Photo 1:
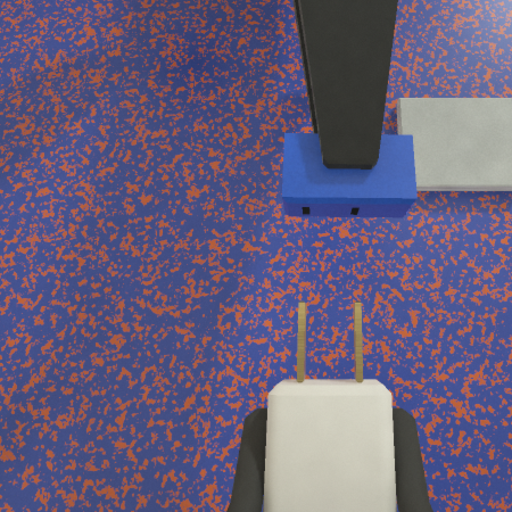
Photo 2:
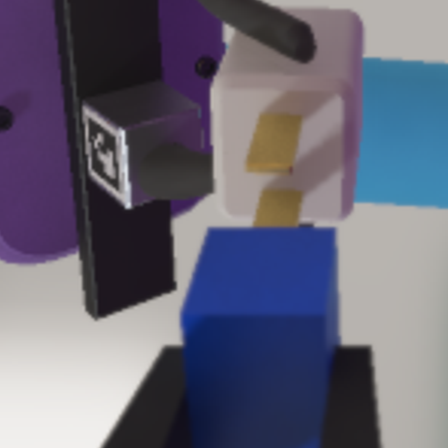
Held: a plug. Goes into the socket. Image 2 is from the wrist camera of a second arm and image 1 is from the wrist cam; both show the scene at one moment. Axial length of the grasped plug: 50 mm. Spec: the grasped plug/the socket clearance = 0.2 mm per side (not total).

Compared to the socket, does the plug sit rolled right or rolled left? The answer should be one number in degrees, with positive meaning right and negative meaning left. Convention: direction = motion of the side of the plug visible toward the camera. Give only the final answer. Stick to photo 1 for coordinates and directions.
-1.9
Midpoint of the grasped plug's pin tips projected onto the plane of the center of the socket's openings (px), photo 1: (329, 206)
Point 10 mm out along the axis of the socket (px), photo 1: (330, 249)
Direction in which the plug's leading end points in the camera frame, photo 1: [0.00, -0.93, 0.37]
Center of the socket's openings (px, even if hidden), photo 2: (281, 309)

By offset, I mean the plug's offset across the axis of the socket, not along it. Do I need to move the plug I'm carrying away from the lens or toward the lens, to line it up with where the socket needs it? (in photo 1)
I need to move it away from the lens.

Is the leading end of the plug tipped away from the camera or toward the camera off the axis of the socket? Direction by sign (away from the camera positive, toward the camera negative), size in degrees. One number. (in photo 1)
0.0

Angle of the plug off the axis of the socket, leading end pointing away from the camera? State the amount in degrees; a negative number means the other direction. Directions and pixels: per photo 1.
0.0

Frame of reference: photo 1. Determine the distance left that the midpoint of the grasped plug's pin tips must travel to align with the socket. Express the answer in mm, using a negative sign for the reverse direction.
0
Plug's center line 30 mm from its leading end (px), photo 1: (329, 451)
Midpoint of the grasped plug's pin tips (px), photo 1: (329, 302)
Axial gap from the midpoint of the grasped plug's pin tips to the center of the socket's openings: 23 mm
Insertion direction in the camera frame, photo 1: [0.00, -0.93, 0.37]
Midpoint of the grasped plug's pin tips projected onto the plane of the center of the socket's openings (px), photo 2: (245, 307)
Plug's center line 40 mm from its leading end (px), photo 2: (297, 93)
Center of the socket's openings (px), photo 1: (330, 210)
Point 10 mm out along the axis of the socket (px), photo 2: (289, 264)

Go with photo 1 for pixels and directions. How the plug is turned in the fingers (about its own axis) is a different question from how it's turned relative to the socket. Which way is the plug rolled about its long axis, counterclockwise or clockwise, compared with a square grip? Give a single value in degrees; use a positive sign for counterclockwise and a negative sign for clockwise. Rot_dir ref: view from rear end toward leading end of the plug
0.0
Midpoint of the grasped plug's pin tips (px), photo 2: (269, 211)
